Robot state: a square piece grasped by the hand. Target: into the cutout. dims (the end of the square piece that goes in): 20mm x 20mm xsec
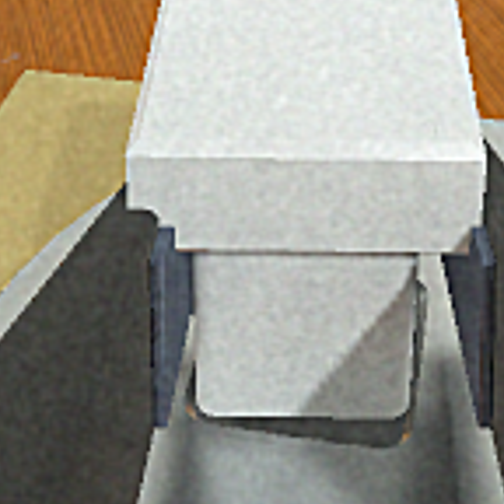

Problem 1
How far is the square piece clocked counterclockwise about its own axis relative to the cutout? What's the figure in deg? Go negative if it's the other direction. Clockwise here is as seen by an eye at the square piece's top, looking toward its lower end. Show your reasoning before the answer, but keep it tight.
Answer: Across its lower end, its midline runs from [215, 340] to [391, 342]
Matched to the cutout, that would run from [218, 328] to [391, 354]
So it's rolled about 10° counterclockwise
=> +10

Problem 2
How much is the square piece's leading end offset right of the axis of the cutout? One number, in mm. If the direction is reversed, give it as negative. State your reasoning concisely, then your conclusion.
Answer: Lower end at [303, 341], cutout at [312, 343]
Gap along the axis ≈ 0.4 mm
Pushed straight in, it lands at [303, 344]
Its miss has a component of 8.5 px left
Scale that way ≈ 9.92 px/mm
Offset = 8.5 / 9.92 = 0.9 mm
=> -0.9

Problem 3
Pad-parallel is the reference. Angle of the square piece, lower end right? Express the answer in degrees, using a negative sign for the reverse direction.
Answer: -1

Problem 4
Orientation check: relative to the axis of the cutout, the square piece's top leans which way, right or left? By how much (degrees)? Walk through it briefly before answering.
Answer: Lower end at [303, 341]
30 mm back along its center line: [307, 96]
If it were straight, that would be at [301, 99]
The difference has a component of 6.0 px right
At about 11.2 px/mm, that's 6.0 / 11.2 = 0.5 mm
Its top leans asin(0.5 / 30) = 1° that way, so its lower end points left
=> right, 1°

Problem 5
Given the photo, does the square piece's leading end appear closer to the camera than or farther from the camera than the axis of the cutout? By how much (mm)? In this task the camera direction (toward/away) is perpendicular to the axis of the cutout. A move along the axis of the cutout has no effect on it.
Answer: closer, 0.1 mm
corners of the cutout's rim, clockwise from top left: [237, 258], [423, 282], [401, 445], [186, 413]
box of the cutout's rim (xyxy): [186, 258, 423, 445]
